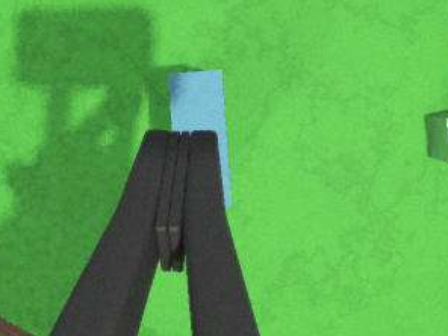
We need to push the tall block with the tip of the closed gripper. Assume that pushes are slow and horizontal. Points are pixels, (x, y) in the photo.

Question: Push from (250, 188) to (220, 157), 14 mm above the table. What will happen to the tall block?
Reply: It slides, and turns clockwise by about 10° (seen from above).
